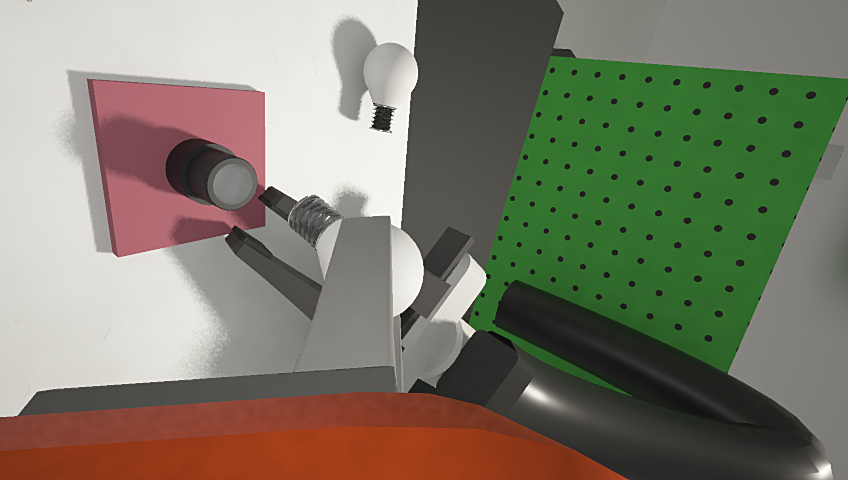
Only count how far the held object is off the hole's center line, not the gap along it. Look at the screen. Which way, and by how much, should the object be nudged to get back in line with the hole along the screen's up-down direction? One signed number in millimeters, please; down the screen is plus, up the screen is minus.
+1.3 mm

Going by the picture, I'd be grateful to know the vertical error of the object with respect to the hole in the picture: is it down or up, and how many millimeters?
Up, 1.3 mm

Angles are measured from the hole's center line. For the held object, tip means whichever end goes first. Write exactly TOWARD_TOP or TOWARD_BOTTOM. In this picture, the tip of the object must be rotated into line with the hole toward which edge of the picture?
TOWARD_BOTTOM

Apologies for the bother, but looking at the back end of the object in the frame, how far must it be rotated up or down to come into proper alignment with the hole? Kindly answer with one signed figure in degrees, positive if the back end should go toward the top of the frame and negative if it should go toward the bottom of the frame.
+15°

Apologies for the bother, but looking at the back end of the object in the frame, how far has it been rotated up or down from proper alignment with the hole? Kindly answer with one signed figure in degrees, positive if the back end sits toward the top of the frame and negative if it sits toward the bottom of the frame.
-15°

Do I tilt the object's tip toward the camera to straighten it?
No.

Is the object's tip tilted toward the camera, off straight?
Yes.

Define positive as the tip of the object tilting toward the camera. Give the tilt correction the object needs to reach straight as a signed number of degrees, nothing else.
-15

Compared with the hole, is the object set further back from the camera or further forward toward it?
Further back
